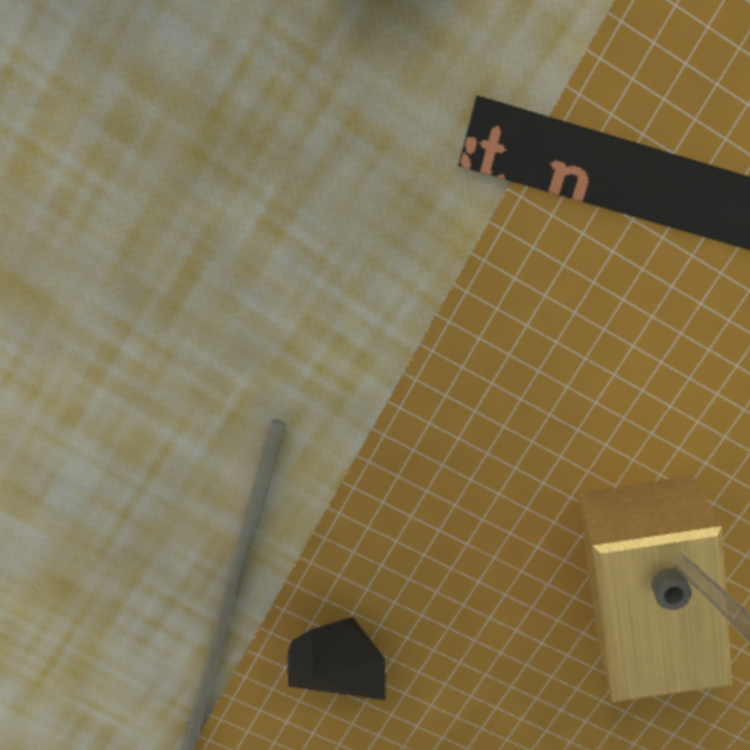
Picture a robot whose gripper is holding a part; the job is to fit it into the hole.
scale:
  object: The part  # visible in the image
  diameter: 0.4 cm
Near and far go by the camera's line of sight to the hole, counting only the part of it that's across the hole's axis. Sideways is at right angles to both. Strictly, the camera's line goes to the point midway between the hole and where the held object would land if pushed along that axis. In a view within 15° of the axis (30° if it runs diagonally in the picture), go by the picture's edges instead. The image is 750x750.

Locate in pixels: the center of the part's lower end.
(680, 560)
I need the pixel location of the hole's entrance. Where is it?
(673, 595)
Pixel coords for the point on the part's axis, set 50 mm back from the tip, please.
(744, 622)
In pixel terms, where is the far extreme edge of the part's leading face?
(683, 567)
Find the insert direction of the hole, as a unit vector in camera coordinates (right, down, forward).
[-0.02, -0.41, 0.91]
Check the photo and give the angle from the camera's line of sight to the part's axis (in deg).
19°
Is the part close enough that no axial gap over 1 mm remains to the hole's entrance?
Yes
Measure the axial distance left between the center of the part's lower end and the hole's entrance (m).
0.0007 m
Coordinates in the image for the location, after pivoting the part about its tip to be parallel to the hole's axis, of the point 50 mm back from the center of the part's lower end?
(734, 685)
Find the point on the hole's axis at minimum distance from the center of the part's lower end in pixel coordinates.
(674, 596)
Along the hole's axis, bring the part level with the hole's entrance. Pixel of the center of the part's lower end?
(679, 558)
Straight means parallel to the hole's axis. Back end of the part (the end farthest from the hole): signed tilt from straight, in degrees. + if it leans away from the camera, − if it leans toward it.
-13°
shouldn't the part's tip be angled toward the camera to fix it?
yes
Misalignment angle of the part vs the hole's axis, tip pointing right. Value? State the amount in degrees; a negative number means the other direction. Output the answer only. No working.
-7
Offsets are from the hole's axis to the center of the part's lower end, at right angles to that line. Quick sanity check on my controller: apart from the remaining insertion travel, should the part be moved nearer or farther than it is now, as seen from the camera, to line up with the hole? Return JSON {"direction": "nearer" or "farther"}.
{"direction": "farther"}
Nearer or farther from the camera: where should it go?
farther
